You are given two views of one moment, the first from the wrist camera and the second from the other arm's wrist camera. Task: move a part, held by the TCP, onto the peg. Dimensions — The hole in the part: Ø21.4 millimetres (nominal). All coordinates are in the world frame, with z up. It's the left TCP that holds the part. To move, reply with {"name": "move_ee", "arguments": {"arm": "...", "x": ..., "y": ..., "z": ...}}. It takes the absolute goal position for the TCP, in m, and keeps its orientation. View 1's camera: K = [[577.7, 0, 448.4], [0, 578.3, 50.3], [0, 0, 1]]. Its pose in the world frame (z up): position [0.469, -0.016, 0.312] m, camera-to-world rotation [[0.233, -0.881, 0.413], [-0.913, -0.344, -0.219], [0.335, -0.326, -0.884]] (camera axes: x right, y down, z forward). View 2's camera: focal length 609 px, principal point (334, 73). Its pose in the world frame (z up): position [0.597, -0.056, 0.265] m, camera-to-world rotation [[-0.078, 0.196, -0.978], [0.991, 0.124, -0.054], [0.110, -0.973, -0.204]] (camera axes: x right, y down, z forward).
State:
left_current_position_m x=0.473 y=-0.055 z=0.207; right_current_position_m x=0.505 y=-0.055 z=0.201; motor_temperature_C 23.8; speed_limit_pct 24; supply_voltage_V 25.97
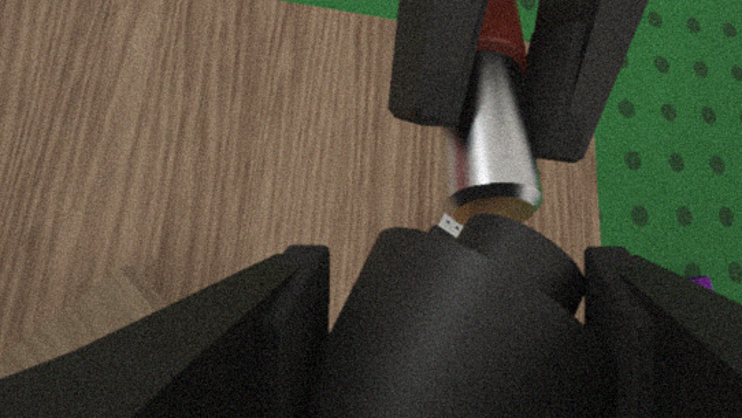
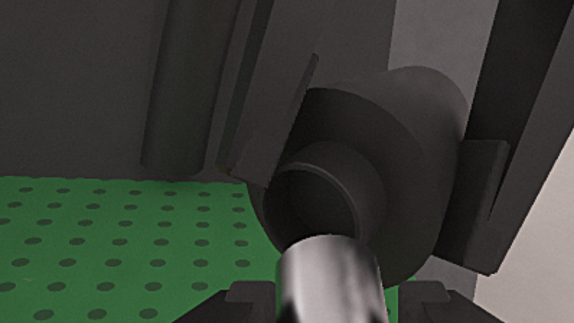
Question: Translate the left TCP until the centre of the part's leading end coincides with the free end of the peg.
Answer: {"name": "move_ee", "arguments": {"arm": "left", "x": 0.480, "y": -0.050, "z": 0.201}}

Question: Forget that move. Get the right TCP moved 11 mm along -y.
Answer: {"name": "move_ee", "arguments": {"arm": "right", "x": 0.505, "y": -0.066, "z": 0.201}}
